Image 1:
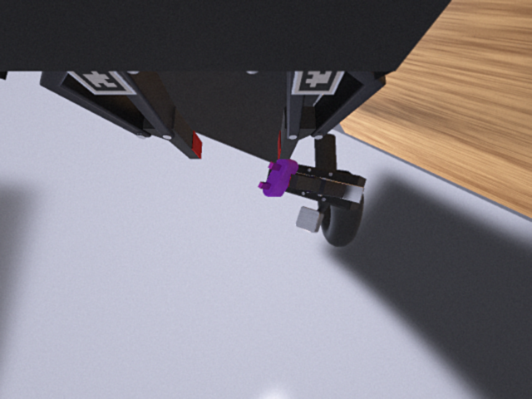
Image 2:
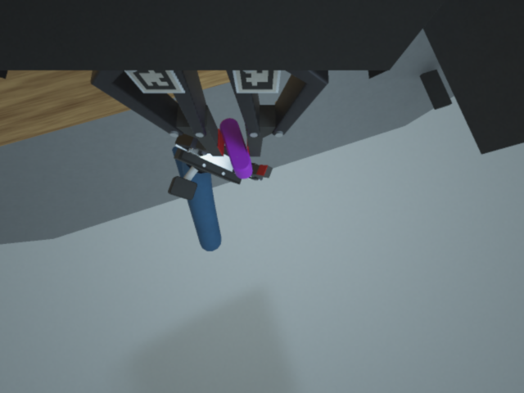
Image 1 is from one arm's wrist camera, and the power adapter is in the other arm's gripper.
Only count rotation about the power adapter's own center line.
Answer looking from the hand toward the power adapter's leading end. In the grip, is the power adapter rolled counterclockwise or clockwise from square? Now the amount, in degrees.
counterclockwise, 19°
